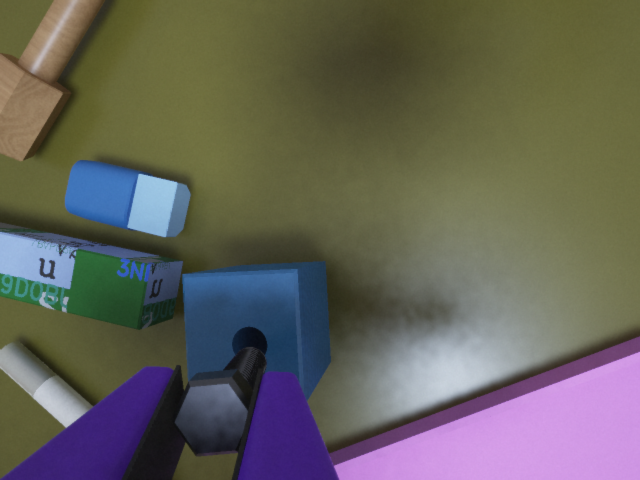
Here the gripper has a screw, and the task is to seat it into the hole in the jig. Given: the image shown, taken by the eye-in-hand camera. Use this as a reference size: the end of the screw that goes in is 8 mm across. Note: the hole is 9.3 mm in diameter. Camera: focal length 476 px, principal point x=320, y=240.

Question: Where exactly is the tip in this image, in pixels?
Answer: x=250, y=363
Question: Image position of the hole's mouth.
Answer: x=249, y=345
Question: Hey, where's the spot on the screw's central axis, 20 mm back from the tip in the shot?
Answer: x=232, y=389
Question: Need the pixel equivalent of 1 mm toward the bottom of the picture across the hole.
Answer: 3.9
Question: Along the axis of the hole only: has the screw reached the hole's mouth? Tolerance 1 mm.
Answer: no
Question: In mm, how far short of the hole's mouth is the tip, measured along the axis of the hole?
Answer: 8 mm
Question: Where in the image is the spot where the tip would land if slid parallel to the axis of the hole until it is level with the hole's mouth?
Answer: x=261, y=354
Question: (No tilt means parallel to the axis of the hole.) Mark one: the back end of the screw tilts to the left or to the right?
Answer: right
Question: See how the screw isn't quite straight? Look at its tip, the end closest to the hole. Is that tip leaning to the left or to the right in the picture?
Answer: Left
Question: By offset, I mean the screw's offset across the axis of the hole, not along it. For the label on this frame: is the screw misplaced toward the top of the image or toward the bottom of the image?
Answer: Bottom
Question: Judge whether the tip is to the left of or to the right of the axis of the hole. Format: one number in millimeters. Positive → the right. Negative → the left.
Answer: 3
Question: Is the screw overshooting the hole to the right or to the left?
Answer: right
